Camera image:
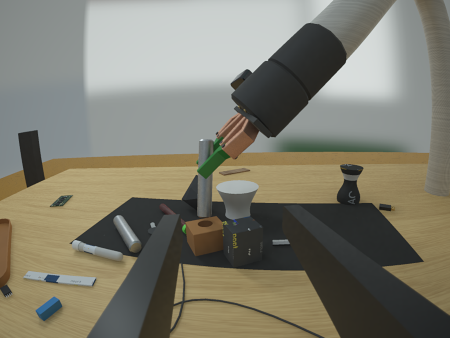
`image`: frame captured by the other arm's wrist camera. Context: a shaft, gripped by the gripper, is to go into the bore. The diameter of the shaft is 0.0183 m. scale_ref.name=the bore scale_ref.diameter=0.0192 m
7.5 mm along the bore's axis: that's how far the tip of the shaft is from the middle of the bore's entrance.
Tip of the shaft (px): (204, 216)
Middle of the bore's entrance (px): (205, 223)
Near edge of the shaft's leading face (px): (204, 218)
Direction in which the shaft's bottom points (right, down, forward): [-0.03, 1.00, 0.07]
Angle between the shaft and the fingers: 43°
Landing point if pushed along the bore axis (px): (204, 221)
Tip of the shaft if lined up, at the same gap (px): (204, 218)

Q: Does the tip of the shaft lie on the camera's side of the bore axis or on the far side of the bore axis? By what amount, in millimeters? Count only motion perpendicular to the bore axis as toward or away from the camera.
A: Can't tell exactly from this view: probably between 4.0 mm to the camera's side and 9.0 mm to the far side. I'd look again from closer, or from another side.

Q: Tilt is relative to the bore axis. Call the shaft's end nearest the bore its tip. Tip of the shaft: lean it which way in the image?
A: Right

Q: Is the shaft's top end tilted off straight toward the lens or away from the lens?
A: Away from the lens, 10 degrees.
